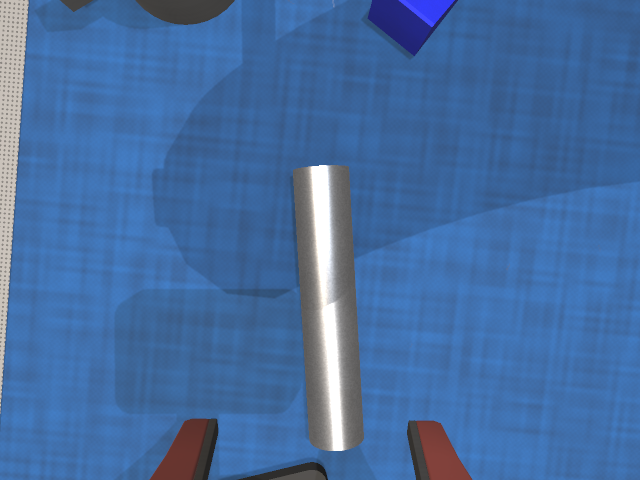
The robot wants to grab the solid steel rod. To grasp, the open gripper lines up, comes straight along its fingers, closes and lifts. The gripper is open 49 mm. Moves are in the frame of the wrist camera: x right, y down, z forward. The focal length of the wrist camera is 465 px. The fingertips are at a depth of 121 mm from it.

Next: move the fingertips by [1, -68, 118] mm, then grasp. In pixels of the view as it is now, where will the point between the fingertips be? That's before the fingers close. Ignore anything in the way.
[318, 200]

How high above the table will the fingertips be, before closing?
21 mm

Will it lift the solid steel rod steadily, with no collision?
No
